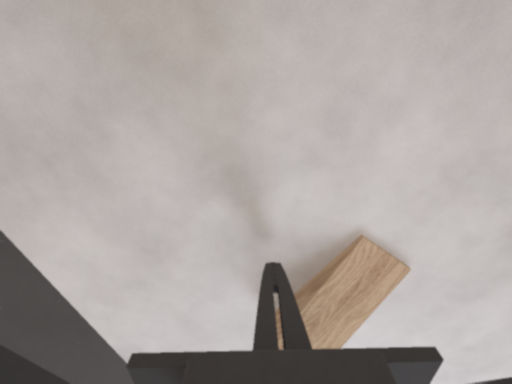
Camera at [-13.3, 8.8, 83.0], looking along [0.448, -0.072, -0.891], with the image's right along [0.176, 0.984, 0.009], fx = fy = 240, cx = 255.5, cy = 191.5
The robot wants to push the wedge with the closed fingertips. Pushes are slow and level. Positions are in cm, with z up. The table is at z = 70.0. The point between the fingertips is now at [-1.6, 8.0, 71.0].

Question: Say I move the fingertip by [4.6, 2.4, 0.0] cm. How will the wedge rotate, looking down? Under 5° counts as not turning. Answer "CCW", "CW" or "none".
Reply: none

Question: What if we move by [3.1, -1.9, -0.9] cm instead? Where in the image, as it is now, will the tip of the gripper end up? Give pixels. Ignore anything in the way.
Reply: [253, 291]

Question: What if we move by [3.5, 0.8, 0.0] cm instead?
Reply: [291, 299]

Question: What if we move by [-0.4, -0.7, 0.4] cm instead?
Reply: [262, 267]

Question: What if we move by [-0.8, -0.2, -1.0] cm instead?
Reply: [267, 246]
